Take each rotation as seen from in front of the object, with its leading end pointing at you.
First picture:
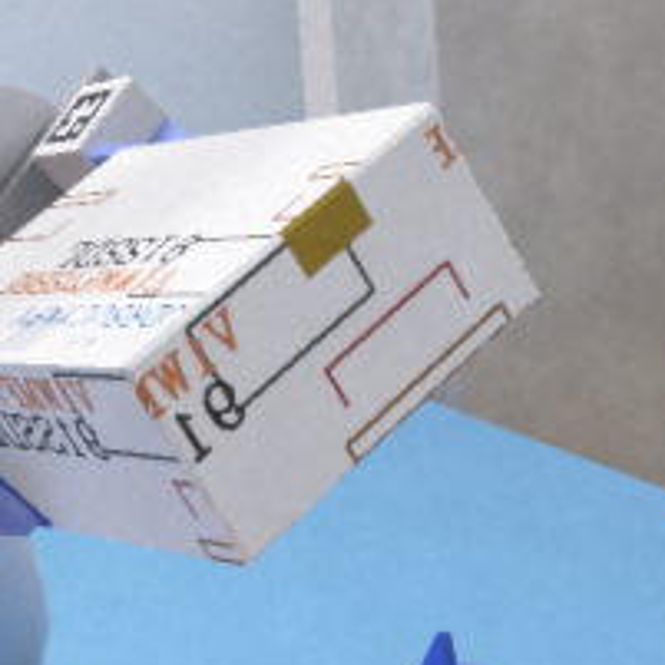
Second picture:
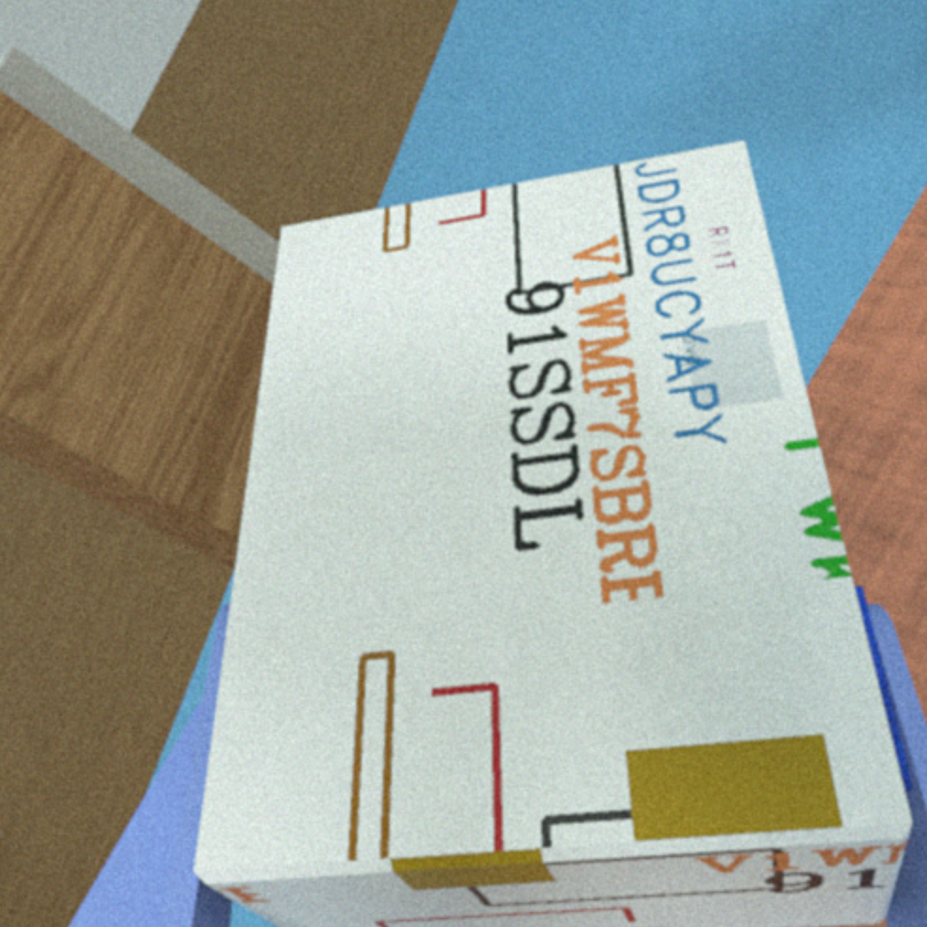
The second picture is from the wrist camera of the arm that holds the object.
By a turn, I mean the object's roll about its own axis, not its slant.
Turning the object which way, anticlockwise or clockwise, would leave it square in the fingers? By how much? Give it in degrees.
14 degrees anticlockwise
